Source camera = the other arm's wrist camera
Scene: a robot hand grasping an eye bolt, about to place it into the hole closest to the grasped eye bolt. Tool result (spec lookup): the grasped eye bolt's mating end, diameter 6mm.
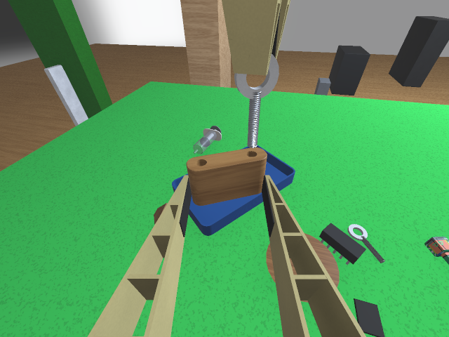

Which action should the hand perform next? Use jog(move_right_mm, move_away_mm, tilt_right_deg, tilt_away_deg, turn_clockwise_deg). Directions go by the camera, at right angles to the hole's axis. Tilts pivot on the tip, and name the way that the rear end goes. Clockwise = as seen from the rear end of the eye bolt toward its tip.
jog(0.0, 0.0, 0, 0, 0)
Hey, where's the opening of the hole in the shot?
(251, 154)
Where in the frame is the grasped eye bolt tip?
(252, 145)
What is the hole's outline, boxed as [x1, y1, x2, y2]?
[246, 151, 257, 157]
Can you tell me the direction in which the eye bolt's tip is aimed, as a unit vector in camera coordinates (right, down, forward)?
[0.02, 0.79, 0.61]
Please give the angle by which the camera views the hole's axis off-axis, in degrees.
56.4
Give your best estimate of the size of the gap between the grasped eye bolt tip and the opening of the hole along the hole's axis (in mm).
6
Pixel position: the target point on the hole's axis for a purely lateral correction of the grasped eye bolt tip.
(252, 145)
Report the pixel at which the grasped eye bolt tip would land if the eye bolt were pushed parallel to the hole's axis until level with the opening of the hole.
(251, 154)
